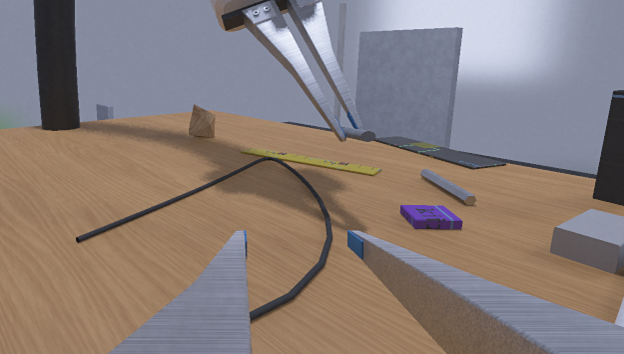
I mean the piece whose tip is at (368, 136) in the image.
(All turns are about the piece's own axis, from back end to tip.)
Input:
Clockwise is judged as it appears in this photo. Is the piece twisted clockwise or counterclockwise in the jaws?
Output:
Clockwise

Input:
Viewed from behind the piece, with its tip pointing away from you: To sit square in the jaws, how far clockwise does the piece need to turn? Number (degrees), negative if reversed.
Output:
17

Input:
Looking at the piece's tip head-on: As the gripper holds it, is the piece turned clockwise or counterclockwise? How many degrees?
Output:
17° clockwise
